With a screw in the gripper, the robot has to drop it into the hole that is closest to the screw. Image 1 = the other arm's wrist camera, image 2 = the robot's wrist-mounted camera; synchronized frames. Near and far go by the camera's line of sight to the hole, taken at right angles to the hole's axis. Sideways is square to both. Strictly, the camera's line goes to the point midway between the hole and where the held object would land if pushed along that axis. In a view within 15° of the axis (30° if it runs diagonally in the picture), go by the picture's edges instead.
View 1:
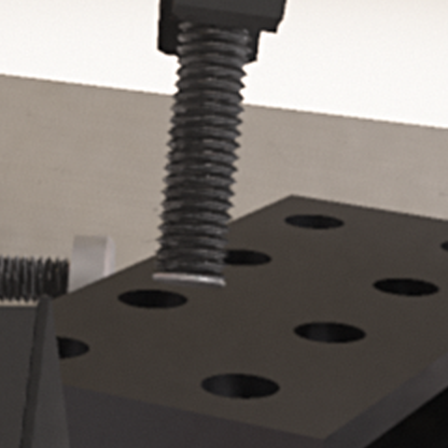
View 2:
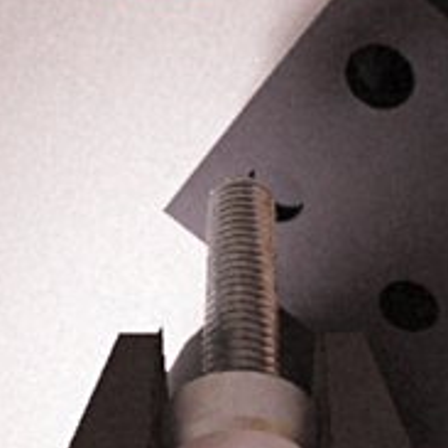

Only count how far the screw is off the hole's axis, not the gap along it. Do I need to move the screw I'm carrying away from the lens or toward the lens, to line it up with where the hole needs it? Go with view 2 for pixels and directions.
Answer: I need to move it away from the lens.

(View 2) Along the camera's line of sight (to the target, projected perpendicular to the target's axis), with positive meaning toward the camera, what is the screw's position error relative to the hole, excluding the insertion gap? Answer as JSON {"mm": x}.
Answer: {"mm": 8.0}

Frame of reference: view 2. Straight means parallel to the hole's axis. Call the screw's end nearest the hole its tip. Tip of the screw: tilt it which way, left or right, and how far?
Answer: 21° to the right

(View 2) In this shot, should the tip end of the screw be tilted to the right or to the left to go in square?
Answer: It should be tilted to the right.
